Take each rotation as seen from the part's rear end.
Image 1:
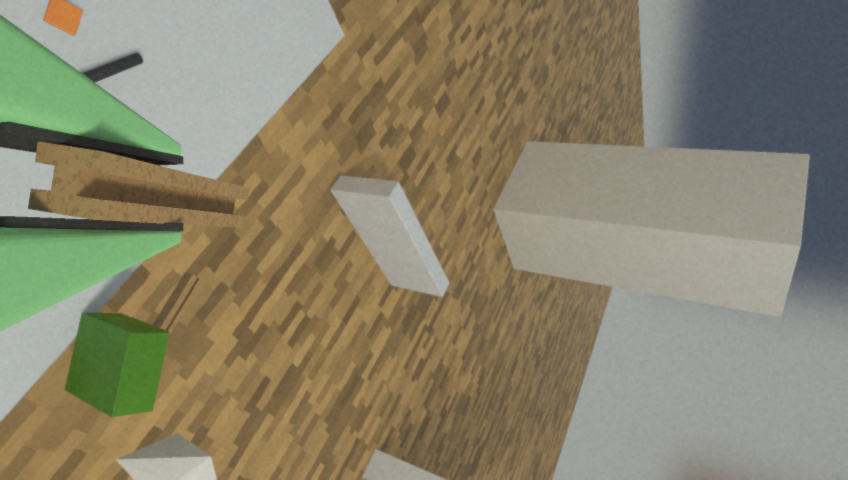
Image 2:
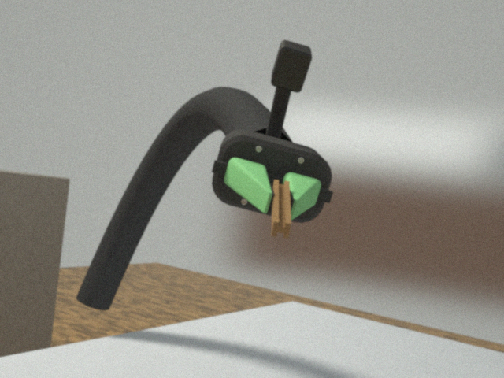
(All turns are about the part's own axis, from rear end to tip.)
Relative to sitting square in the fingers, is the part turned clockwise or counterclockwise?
clockwise
